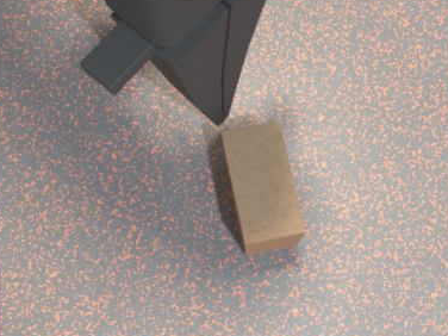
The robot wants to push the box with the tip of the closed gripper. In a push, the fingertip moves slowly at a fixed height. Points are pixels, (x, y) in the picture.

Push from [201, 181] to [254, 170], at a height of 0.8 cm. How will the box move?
It slides, and turns clockwise by about 40° (seen from above).
